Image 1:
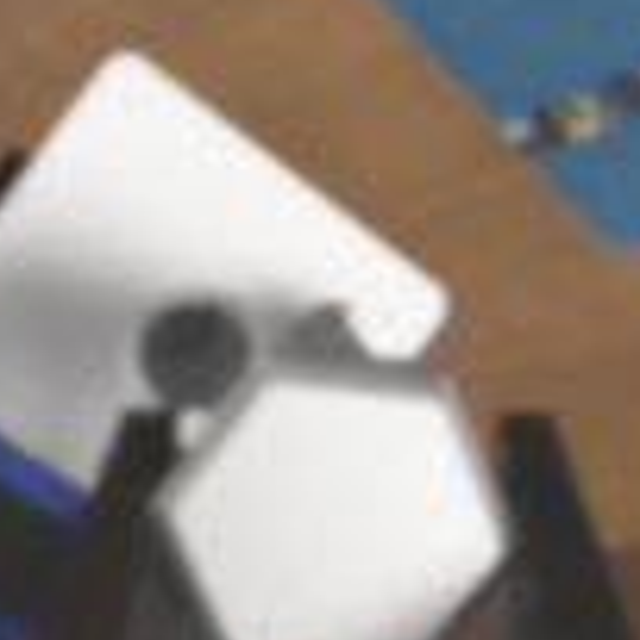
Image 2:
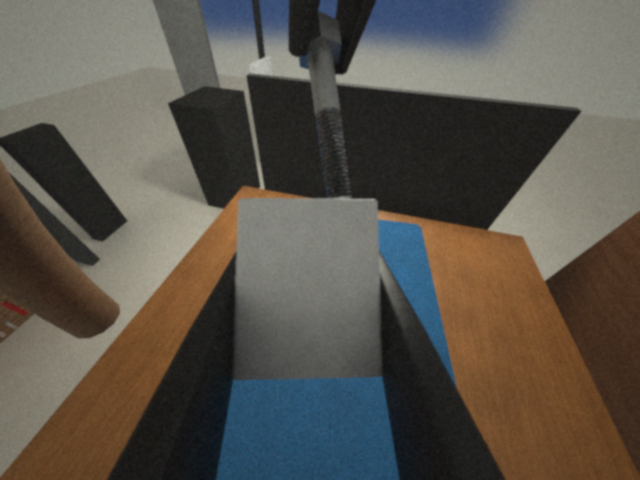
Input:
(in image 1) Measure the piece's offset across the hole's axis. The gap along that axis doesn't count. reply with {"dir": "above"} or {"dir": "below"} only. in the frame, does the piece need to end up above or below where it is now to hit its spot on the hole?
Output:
{"dir": "below"}
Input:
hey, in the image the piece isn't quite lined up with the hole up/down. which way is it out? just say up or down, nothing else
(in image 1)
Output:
up
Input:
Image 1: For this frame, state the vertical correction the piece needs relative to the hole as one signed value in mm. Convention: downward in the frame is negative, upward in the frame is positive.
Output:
-2 mm
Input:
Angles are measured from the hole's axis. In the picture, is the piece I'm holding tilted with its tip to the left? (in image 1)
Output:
No
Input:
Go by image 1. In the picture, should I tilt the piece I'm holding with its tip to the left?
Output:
Yes
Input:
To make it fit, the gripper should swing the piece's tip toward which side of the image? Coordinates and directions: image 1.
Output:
Left
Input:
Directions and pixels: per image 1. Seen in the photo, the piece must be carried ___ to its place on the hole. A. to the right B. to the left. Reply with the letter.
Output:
B
